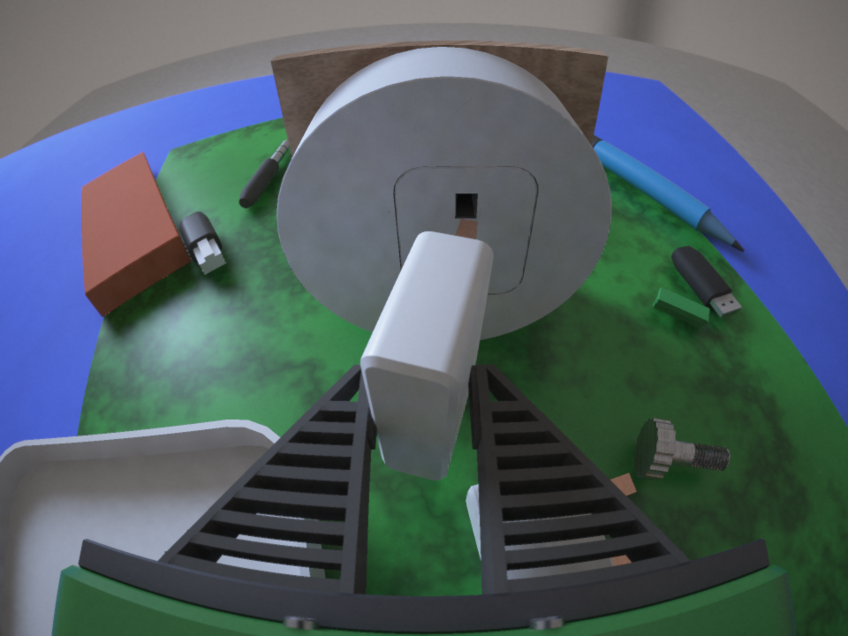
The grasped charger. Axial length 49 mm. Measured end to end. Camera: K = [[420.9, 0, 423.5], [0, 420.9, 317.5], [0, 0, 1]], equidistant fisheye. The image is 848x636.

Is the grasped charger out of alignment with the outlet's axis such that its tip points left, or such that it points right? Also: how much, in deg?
right, 15 degrees
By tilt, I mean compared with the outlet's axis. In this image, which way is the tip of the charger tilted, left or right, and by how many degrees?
Right, 15 degrees
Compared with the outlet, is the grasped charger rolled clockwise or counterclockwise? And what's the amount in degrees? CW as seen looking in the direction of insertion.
clockwise, 2 degrees
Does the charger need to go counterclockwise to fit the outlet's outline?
Yes
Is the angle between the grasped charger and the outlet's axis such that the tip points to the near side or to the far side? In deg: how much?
far side, 3 degrees
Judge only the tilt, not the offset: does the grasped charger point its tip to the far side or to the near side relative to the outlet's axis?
far side
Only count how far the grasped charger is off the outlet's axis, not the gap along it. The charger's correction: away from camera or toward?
Away from the camera.
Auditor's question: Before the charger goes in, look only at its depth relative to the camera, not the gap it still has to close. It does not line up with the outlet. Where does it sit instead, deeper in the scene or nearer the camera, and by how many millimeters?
Nearer the camera, 2 mm
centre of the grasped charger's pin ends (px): (465, 263)
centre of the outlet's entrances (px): (464, 238)
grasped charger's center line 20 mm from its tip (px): (447, 322)
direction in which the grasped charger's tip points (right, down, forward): [0.27, -0.74, 0.62]
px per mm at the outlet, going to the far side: 2.8
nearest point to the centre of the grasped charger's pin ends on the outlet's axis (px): (468, 268)
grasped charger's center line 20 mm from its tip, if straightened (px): (471, 325)
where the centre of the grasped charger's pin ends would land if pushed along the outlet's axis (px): (462, 234)
